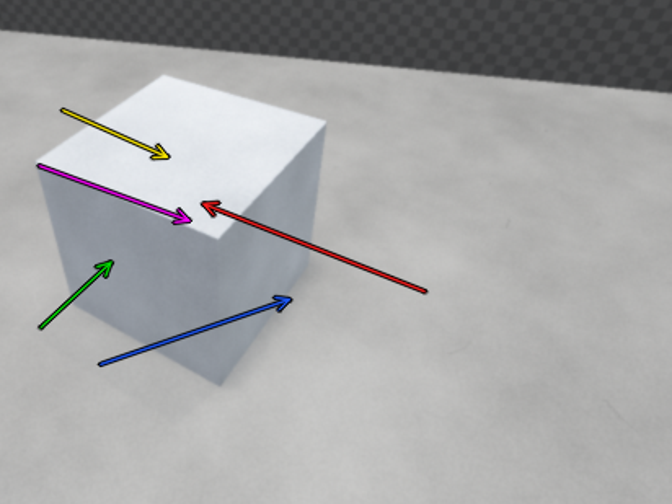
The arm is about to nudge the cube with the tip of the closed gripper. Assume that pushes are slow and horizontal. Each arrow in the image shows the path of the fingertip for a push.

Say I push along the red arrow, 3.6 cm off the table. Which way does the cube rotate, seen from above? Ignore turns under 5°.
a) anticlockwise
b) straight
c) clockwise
b
